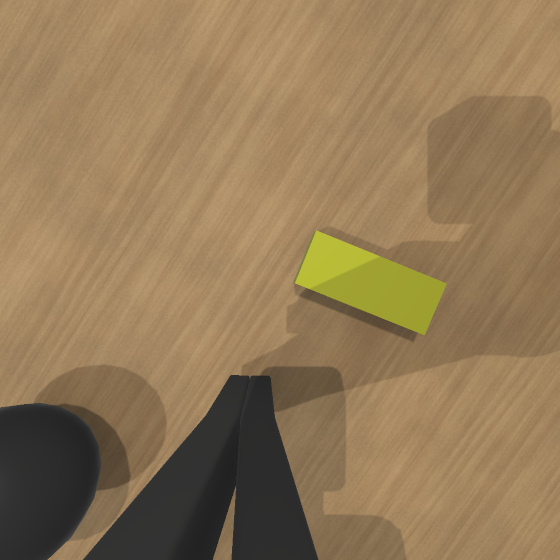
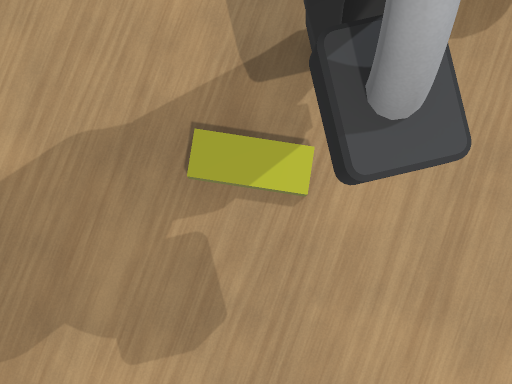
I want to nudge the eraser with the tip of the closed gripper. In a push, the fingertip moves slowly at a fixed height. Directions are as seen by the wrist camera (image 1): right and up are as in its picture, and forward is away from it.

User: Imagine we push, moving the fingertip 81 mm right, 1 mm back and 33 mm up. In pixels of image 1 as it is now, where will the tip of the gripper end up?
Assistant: (466, 313)

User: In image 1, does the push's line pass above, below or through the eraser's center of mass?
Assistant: Below it

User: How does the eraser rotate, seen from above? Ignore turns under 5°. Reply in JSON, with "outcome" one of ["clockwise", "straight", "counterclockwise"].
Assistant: {"outcome": "counterclockwise"}
